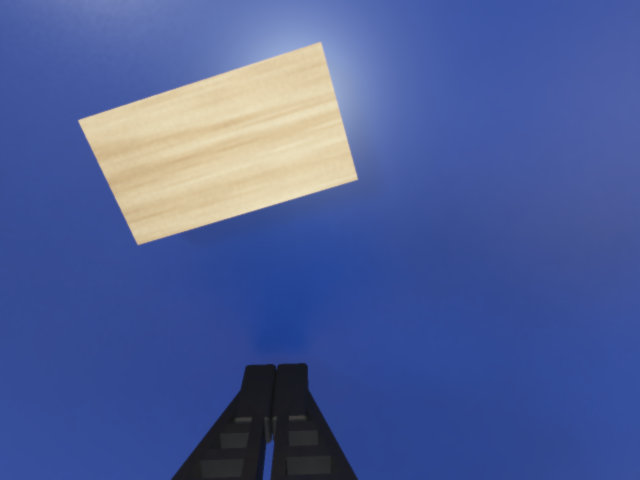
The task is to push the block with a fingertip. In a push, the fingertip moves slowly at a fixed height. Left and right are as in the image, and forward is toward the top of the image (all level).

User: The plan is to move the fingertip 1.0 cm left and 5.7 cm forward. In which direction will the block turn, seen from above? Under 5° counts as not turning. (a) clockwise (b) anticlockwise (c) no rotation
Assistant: a
